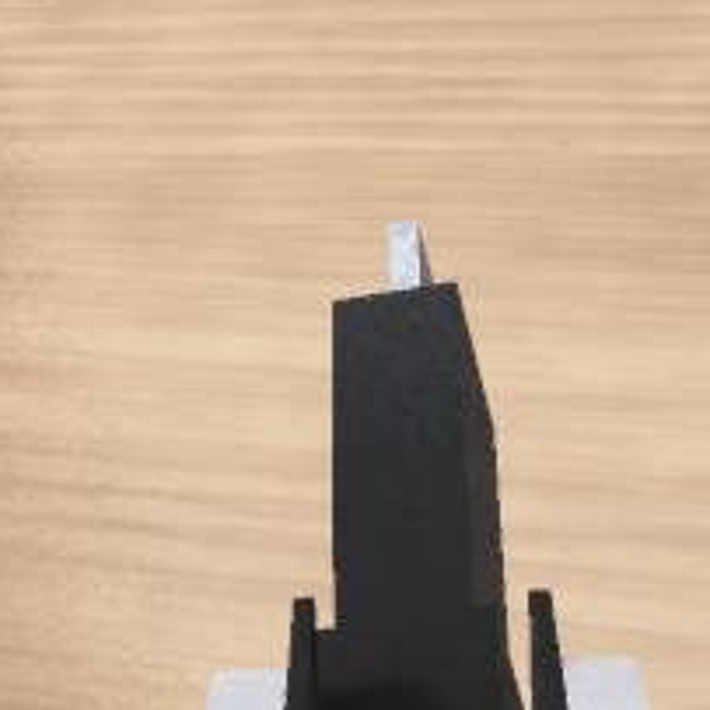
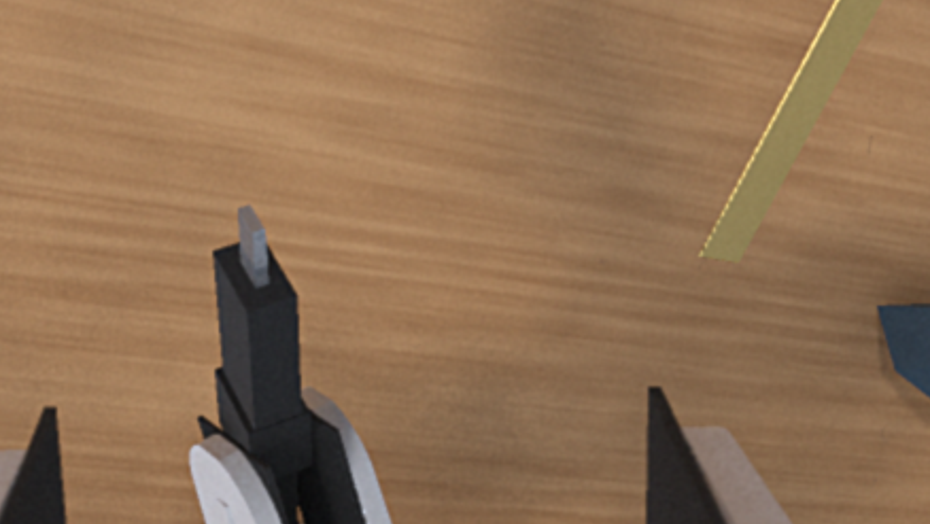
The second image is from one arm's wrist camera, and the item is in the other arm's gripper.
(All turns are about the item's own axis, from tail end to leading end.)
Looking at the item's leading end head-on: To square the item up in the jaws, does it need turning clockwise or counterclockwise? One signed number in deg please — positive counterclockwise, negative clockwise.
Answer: 10
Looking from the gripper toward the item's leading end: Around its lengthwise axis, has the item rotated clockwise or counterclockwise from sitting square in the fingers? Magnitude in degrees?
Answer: 10 deg counterclockwise
